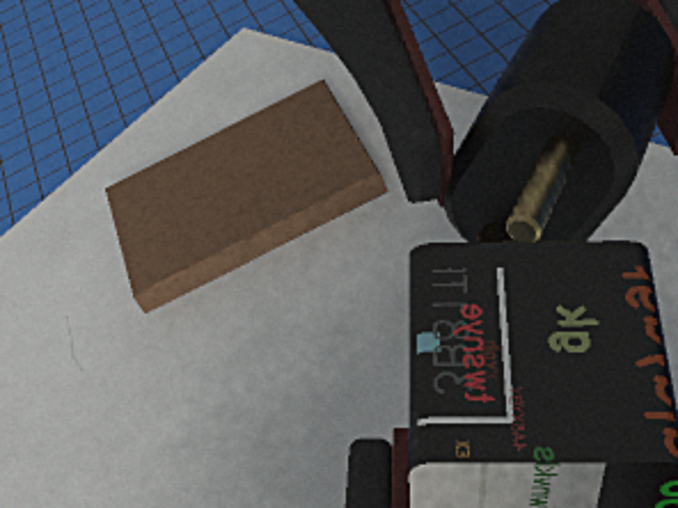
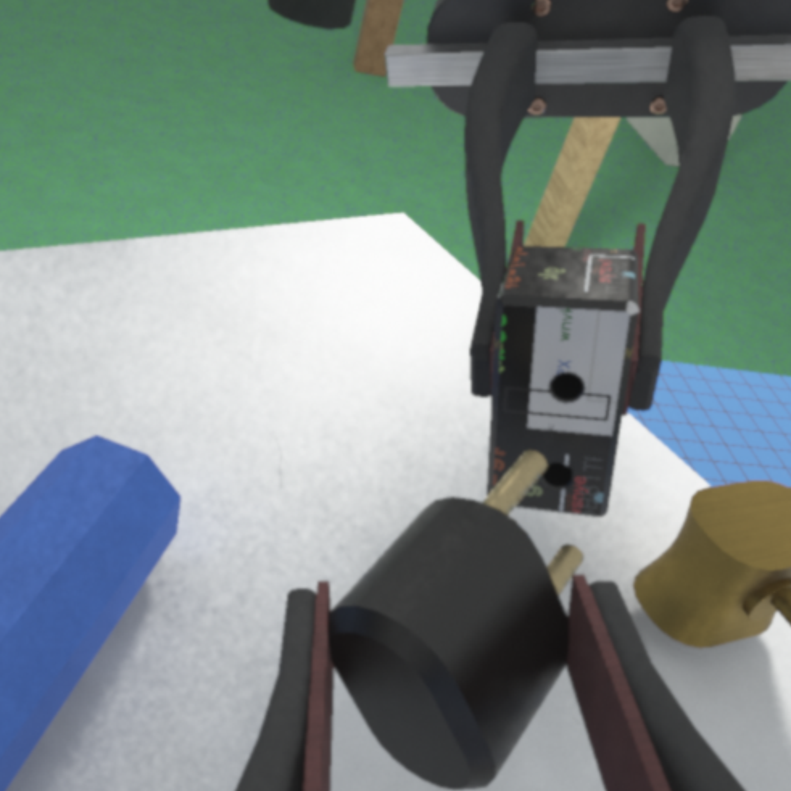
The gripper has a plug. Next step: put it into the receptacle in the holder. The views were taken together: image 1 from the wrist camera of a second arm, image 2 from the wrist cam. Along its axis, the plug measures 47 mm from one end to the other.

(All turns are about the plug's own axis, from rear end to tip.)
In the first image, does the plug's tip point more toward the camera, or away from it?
toward
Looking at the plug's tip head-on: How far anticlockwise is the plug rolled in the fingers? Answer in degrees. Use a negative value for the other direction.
-28
